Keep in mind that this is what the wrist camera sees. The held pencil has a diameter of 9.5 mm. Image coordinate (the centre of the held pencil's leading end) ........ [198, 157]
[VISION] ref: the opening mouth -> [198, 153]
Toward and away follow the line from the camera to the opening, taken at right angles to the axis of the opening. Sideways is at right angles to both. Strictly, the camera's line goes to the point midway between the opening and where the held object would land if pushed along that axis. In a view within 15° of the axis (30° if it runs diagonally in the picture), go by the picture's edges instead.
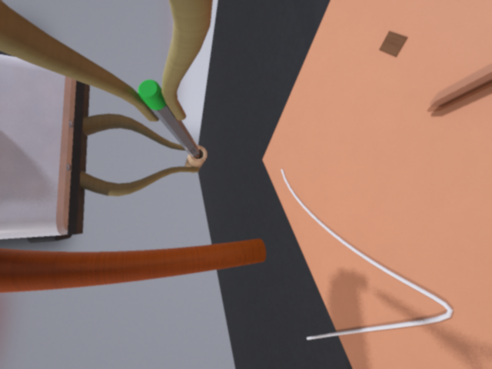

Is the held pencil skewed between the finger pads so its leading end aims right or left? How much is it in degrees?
0°
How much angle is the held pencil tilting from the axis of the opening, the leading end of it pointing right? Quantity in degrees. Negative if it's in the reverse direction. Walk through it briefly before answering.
Leading end at [198, 157]
50 mm back along its center line: [184, 138]
If it were straight, that would be at [208, 138]
The difference has a component of 21.4 px left
At about 1.5 px/mm, that's 21.4 / 1.5 = 14.3 mm
Its back end leans asin(14.3 / 50) = 17° that way, so its leading end points right
Answer: +17
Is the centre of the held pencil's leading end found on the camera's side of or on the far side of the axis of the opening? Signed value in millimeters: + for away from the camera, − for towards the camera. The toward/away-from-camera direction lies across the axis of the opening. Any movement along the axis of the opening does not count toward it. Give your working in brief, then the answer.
Leading end at [198, 157], opening at [198, 153]
Gap along the axis ≈ 5.9 mm
Pushed straight in, it lands at [197, 159]
Its miss has a component of 5.1 px towards the camera
Scale that way ≈ 1.03 px/mm
Offset = 5.1 / 1.03 = 5.0 mm
Answer: -5.0
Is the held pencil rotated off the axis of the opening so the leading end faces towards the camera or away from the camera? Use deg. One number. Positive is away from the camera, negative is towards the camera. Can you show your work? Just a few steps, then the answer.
Leading end at [198, 157]
50 mm back along its center line: [184, 138]
If it were straight, that would be at [208, 138]
The difference has a component of 10.1 px towards the camera
At about 1.34 px/mm, that's 10.1 / 1.34 = 7.5 mm
Its back end leans asin(7.5 / 50) = 9° that way, so its leading end points away from the camera
Answer: +9
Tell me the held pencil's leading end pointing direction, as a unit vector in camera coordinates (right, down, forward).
[-0.01, 0.15, 0.99]
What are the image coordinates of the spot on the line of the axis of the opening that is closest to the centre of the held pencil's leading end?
[199, 152]
